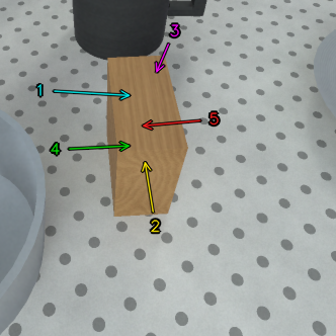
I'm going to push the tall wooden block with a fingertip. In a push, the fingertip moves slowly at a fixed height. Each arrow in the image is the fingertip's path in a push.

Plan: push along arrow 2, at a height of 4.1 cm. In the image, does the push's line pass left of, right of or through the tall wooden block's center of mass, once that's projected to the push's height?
Through it

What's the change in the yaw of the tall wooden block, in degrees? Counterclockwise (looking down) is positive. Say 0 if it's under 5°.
0
